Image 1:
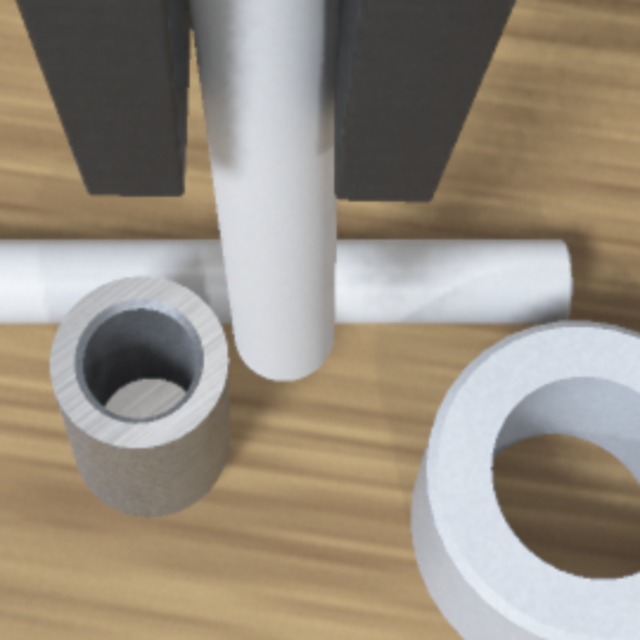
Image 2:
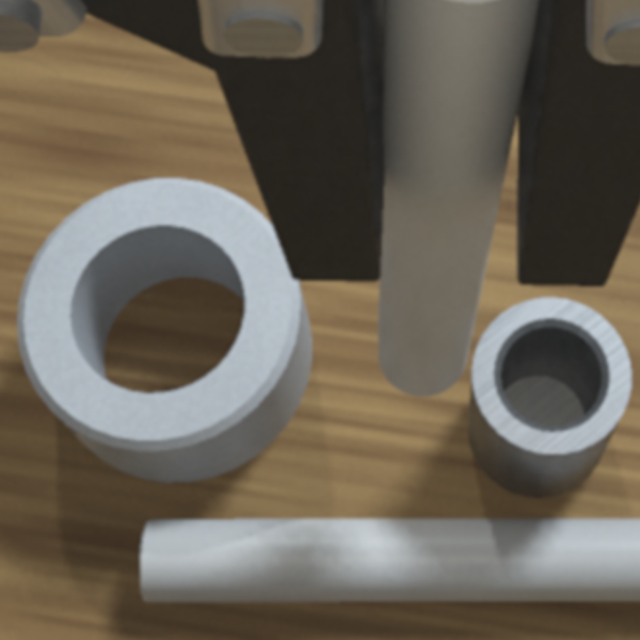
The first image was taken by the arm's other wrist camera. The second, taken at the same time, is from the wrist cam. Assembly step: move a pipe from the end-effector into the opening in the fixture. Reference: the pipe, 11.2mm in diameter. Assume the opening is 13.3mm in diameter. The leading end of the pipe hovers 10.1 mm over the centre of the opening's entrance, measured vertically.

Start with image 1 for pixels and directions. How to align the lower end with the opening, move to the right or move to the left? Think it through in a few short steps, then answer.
Lower end at (284, 332), opening at (139, 360)
Gap along the axis ≈ 10.1 mm
Pushed straight in, it lands at (282, 361)
Its miss has a component of 143.2 px to the right
Scale that way ≈ 8.61 px/mm
Offset = 143.2 / 8.61 = 16.6 mm
Final answer: Left

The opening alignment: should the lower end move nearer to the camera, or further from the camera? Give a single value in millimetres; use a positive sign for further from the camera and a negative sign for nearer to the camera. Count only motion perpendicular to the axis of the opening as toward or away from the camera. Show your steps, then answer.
Image 1: lower end at (284, 332), opening at (139, 360)
Image 2: lower end at (422, 352), opening at (551, 374)
Let g be the gap along the axis, d the offset away from image 1's camera, and s the offset to the right in image 1
s ≈ 16.6 mm
In image 1 it looks 0.2 mm out along the axis: 0.32 g + 0.94 d - 0.12 s = 0.2
In image 2 it looks -1.8 mm out along the axis: 0.25 g - 0.91 d - 0.33 s = -1.8
Solving: g = 10.4 mm, d = -1.2 mm
Final answer: 1.2

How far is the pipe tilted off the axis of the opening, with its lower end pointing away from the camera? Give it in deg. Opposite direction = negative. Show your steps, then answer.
Lower end at (284, 332)
50 mm back along its center line: (273, 144)
If it were straight, that would be at (295, 135)
The difference has a component of 7.8 px nearer to the camera
At about 10.48 px/mm, that's 7.8 / 10.48 = 0.7 mm
Its top leans asin(0.7 / 50) = 1° that way, so its lower end points further from the camera
Final answer: 1
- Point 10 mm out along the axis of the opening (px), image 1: (134, 330)
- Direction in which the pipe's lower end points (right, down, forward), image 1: [0.03, 0.48, 0.88]
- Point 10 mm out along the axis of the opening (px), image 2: (557, 354)
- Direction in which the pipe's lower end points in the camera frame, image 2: [-0.05, 0.41, 0.91]
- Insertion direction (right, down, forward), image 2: [-0.01, 0.39, 0.92]
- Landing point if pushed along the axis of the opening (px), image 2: (423, 372)
